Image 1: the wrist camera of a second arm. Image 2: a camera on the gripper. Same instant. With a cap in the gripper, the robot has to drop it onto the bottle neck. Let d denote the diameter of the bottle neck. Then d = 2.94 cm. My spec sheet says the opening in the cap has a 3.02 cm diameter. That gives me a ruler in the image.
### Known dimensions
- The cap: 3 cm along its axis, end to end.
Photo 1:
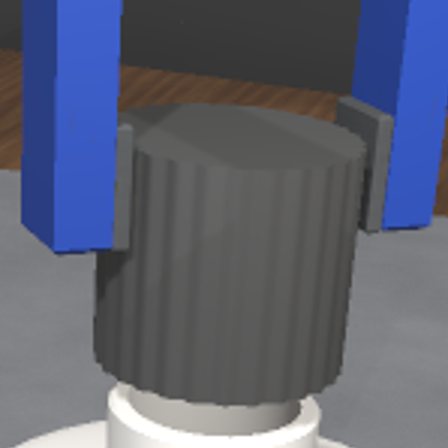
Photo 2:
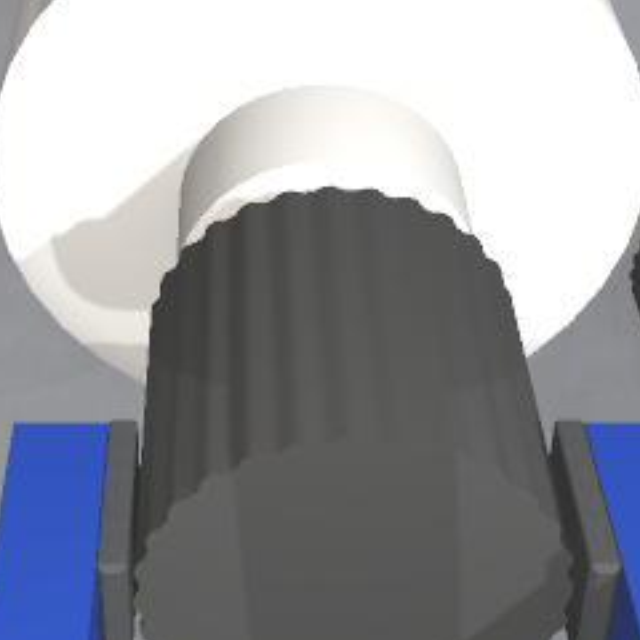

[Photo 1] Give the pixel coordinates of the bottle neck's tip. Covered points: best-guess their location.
[214, 400]
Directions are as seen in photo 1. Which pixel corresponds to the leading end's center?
[217, 357]
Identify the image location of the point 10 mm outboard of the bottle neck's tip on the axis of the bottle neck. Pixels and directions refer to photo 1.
[219, 331]
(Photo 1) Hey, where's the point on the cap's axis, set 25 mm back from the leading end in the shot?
[231, 173]
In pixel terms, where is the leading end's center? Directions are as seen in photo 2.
[331, 332]
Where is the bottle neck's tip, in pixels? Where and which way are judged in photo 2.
[328, 288]
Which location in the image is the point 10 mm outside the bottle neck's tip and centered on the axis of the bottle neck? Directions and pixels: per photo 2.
[334, 360]
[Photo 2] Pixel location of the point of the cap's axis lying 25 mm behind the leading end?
[348, 546]
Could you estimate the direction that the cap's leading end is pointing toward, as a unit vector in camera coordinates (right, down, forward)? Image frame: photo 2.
[0.00, -0.51, 0.86]
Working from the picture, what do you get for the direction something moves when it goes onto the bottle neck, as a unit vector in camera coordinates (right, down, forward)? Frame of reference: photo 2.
[0.00, -0.51, 0.86]
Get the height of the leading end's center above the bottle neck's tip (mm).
6.3 mm
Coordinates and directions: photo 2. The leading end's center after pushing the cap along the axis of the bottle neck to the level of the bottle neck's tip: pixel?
[327, 288]
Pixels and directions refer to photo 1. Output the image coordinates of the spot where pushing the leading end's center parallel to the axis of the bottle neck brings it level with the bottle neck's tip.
[214, 400]
